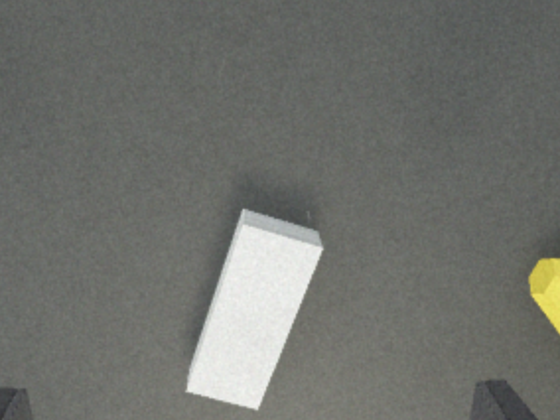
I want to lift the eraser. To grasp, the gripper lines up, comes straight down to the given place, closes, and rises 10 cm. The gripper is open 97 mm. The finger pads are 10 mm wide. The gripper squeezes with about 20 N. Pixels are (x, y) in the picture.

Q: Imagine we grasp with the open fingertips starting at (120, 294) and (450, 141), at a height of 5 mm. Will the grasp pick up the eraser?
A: No
